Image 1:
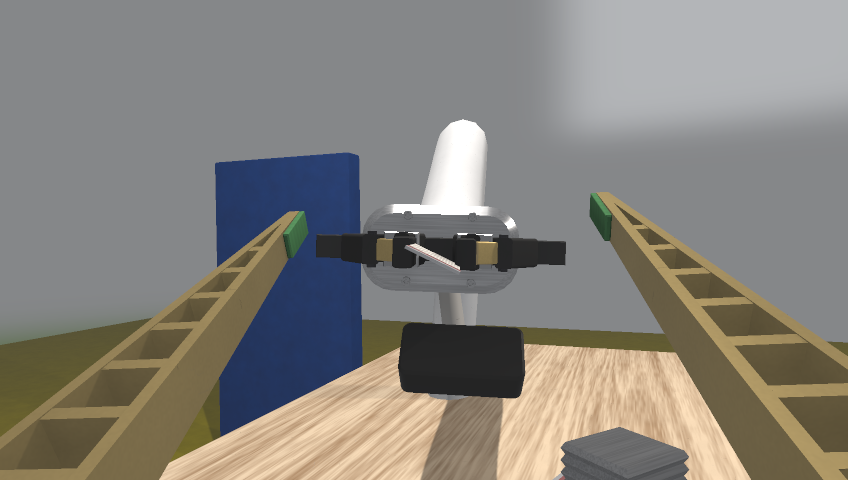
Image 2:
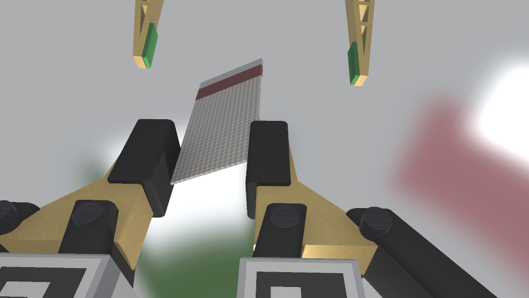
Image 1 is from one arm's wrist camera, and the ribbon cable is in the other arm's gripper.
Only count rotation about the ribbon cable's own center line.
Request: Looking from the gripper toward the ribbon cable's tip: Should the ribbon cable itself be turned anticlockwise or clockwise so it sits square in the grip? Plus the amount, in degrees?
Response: 24° clockwise

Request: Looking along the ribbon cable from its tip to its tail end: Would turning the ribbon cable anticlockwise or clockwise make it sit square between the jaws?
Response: Anticlockwise

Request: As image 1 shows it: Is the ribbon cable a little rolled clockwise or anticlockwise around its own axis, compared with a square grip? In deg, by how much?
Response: 24° clockwise
